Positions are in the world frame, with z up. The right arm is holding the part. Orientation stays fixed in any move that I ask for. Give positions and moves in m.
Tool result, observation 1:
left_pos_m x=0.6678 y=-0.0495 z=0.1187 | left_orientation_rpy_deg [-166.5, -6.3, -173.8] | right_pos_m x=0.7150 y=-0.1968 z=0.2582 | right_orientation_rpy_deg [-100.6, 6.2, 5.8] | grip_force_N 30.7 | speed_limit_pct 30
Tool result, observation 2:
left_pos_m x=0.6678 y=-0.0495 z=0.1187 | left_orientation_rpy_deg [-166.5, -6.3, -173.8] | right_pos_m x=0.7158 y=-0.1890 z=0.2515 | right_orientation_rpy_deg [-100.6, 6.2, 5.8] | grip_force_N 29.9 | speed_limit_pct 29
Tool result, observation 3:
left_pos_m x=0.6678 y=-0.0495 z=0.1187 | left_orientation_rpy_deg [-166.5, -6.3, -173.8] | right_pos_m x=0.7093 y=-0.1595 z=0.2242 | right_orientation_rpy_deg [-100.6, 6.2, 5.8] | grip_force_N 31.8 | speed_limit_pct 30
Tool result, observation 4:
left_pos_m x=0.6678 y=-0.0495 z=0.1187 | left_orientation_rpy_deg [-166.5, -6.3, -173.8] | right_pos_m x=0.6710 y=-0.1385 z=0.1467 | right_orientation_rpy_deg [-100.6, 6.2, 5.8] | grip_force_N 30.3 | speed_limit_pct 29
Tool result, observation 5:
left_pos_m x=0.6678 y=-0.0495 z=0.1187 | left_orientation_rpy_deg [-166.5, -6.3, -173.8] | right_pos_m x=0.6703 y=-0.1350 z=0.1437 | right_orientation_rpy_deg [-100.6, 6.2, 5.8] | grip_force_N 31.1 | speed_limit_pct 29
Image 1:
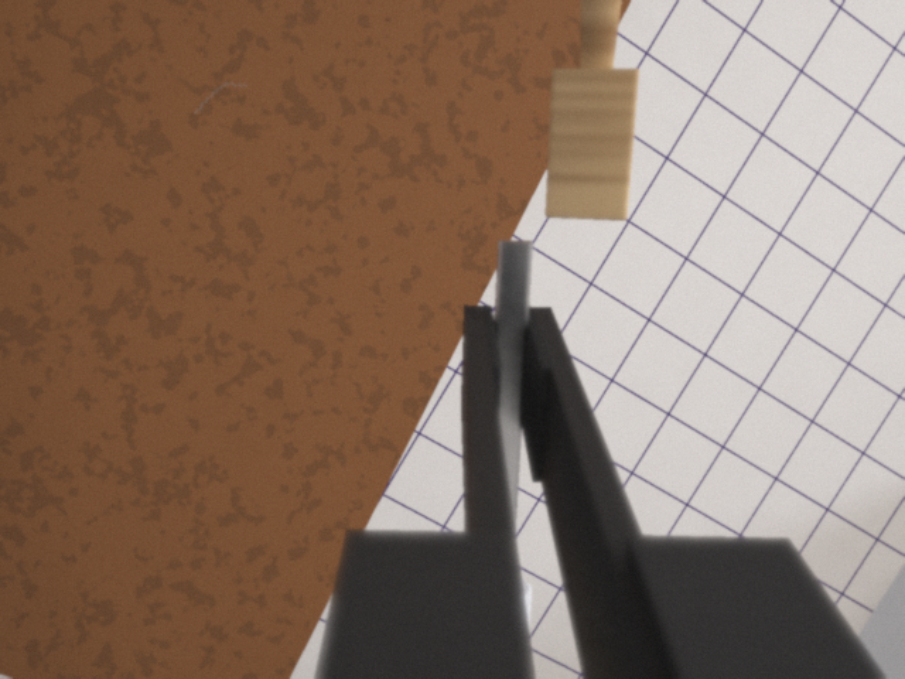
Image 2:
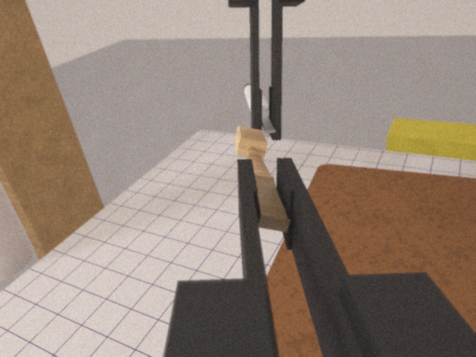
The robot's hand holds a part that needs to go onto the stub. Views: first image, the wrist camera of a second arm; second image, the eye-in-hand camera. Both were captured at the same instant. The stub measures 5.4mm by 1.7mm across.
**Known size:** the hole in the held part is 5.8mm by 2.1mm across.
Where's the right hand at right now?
x=0.6703 y=-0.1350 z=0.1437
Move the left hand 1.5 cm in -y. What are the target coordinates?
x=0.6678 y=-0.0645 z=0.1187
